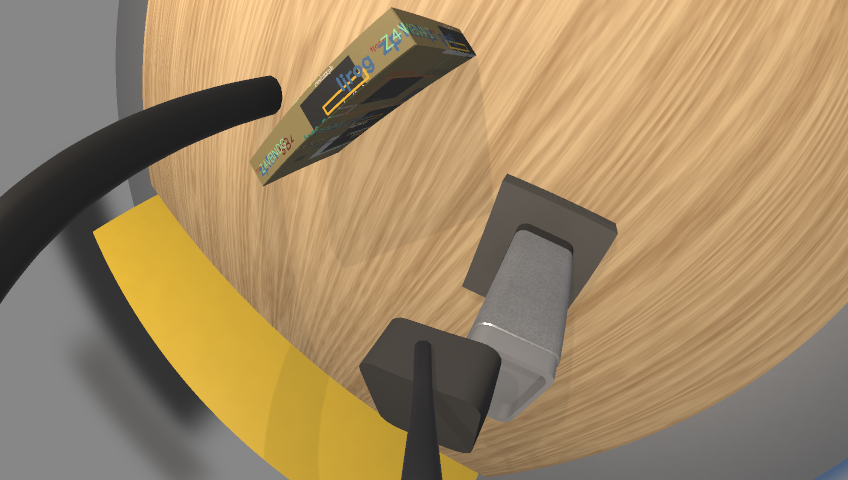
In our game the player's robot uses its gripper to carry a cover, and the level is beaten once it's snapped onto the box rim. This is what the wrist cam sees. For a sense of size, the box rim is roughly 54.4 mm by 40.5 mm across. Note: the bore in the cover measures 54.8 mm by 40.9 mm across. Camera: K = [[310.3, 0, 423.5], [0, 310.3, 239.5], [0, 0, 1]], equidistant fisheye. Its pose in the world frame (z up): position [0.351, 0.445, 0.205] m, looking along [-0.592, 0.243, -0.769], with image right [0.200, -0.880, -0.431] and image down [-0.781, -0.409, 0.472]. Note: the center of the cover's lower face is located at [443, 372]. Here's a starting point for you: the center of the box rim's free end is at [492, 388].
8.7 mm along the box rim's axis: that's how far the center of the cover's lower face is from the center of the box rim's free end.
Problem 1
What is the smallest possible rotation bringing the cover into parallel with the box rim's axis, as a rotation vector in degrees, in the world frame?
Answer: [-1, 5, 0]
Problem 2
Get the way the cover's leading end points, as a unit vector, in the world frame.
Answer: [0.08, 0.02, -1.00]
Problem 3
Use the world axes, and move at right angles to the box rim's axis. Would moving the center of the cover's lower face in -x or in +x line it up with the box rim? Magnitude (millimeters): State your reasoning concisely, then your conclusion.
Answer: Move right ≈ 22.7 mm, along [0.10, -0.99, 0.00]
Move away from the camera ≈ 10.9 mm, along [-0.99, -0.10, 0.00]
x: 22.7 × 0.1 + 10.9 × -0.99 = -8.5 mm
Final answer: -x, 8.5 mm
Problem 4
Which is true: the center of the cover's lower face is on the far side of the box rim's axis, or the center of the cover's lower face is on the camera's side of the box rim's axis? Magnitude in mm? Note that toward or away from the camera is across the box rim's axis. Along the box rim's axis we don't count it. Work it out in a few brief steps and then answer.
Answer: Leading end at [443, 372], box rim at [492, 388]
Gap along the axis ≈ 8.7 mm
Pushed straight on, it lands at [451, 357]
Its miss has a component of 13.3 px towards the camera
Scale that way ≈ 1.22 px/mm
Offset = 13.3 / 1.22 = 10.9 mm
Final answer: Camera's side, 10.9 mm
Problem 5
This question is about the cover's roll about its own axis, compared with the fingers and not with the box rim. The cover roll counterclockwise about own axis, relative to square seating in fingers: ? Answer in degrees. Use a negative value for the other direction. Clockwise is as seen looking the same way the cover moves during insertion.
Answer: 0
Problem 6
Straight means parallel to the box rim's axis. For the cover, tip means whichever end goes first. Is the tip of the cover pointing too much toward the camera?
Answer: Yes
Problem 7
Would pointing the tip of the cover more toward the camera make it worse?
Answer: Yes
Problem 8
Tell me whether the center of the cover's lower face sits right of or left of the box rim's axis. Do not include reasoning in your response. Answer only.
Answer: Left
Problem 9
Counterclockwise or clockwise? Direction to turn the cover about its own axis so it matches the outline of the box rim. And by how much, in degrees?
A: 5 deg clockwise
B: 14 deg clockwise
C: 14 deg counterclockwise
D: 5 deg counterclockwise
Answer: B
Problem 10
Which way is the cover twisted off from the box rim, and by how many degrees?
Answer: Counterclockwise, 14°
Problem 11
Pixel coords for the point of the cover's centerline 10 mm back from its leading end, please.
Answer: [434, 391]
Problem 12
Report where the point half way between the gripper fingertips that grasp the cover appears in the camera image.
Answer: [423, 391]
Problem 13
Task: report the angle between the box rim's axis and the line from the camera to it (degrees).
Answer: 57 deg
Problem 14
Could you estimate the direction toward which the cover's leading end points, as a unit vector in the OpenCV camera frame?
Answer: [0.43, -0.54, 0.72]
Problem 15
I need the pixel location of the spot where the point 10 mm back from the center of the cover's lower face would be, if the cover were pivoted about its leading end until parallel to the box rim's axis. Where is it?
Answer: [434, 390]
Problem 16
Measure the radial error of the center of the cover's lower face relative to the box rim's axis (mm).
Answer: 25.2 mm
